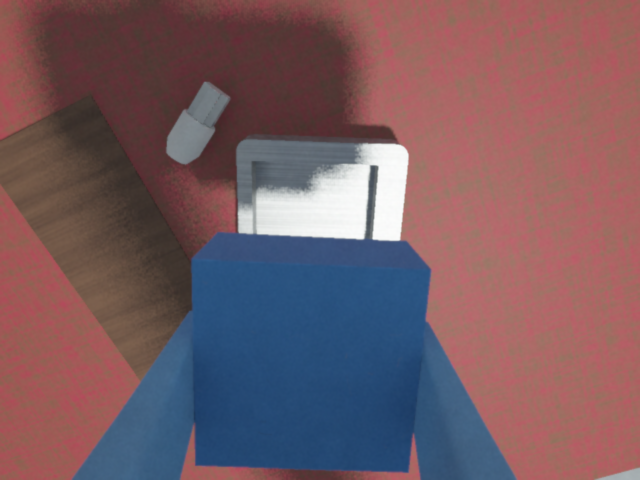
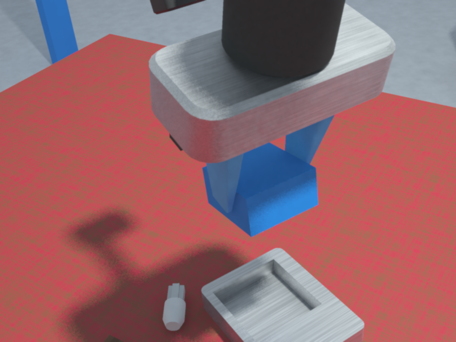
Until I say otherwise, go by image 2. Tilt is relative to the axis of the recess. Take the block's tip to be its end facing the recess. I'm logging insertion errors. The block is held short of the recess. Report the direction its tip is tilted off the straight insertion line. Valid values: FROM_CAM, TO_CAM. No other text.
TO_CAM

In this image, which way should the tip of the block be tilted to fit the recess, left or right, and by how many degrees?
Left, 3.5 degrees
